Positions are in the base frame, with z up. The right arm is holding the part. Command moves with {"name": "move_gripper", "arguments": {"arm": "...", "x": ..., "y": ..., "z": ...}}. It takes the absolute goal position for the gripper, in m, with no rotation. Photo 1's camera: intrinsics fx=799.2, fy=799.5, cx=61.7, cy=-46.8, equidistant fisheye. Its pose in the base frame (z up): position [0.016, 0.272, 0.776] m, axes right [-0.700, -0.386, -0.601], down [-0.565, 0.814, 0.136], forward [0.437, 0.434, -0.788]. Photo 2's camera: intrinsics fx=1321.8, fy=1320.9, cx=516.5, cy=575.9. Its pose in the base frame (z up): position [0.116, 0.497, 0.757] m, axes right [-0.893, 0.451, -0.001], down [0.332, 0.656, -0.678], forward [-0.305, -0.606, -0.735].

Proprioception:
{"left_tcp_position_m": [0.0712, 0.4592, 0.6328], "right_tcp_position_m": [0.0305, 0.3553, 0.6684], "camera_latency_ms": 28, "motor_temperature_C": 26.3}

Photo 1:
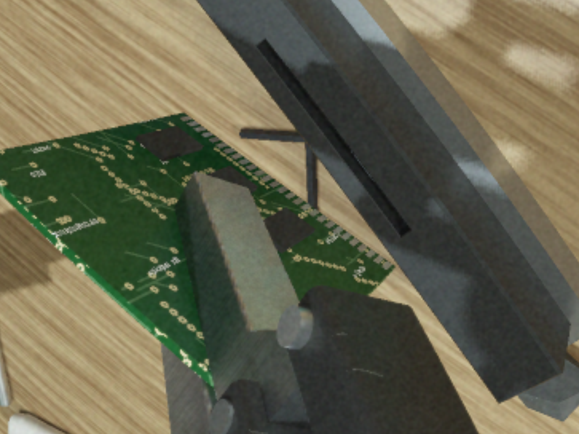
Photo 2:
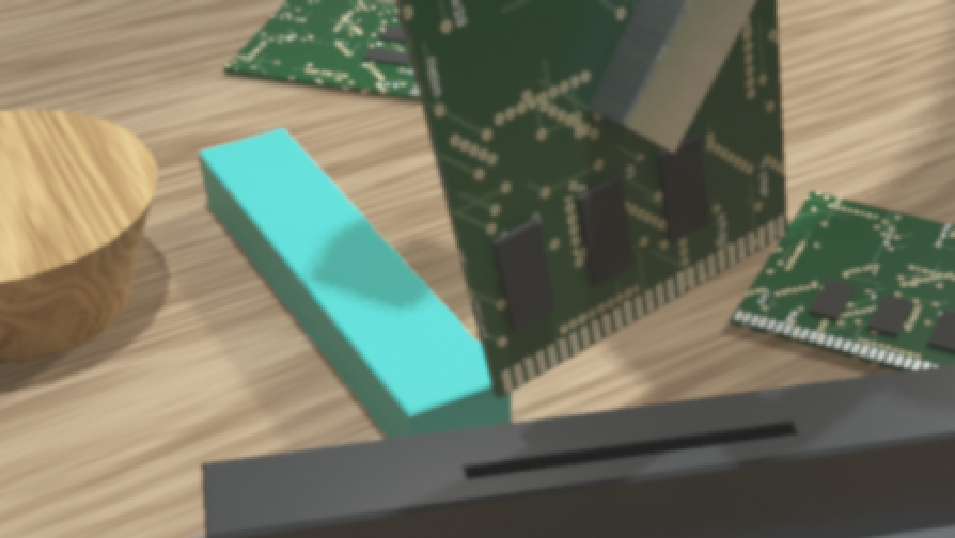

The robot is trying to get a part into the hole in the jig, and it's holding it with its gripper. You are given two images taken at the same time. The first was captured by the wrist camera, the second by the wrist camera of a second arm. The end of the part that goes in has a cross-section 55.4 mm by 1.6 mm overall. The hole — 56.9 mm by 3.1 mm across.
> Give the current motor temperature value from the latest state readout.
26.3 C

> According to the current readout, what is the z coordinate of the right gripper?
0.6684
